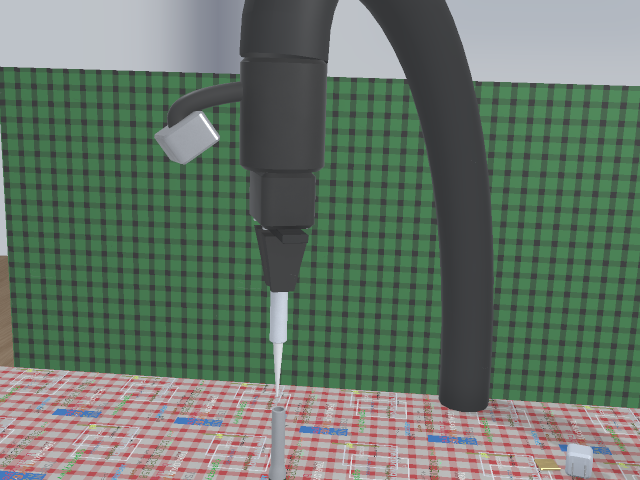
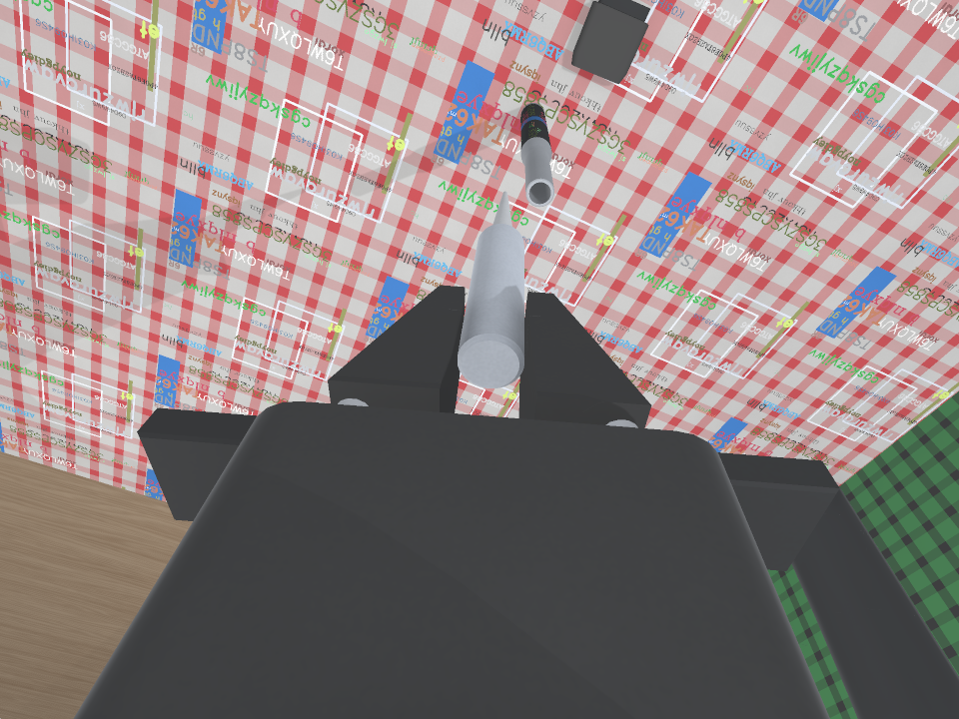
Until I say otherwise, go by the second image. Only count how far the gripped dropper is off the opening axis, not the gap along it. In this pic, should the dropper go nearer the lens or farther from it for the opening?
Farther
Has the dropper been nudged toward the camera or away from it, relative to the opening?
Toward it
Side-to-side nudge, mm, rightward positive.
13 mm
